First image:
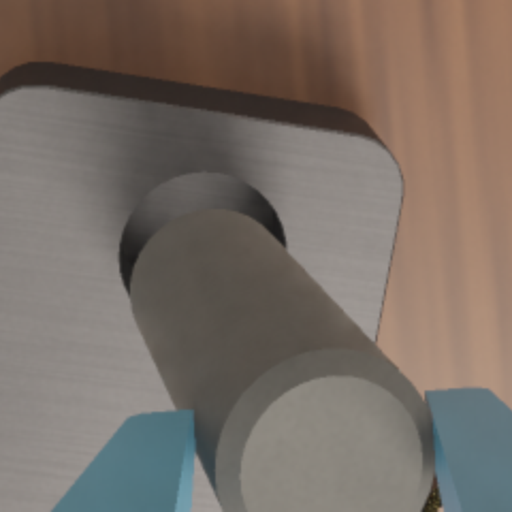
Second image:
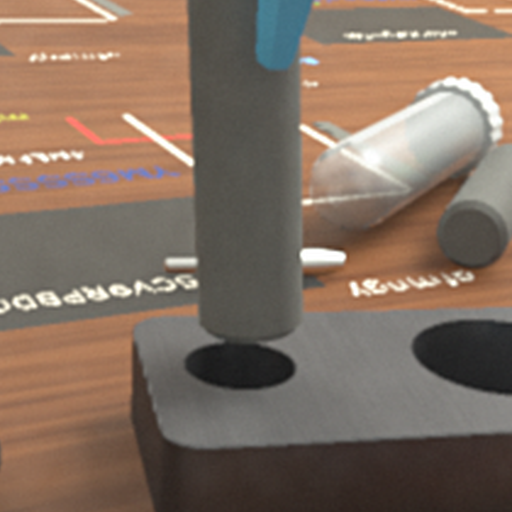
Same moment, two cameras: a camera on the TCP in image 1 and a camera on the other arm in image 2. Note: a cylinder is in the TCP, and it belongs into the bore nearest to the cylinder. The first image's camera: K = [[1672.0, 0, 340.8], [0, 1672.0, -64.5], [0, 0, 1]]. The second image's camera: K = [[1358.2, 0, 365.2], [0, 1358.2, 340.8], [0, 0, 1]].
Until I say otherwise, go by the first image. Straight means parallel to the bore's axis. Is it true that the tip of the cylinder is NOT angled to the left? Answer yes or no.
no
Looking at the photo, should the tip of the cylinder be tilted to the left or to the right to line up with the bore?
To the right.
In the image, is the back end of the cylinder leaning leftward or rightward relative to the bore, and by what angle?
Rightward, 6°
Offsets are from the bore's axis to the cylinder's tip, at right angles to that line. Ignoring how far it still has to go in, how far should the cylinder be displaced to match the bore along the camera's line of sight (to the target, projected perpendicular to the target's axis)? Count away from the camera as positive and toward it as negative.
-1.9 mm
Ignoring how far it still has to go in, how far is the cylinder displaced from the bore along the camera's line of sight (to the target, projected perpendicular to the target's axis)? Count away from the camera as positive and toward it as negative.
+1.9 mm
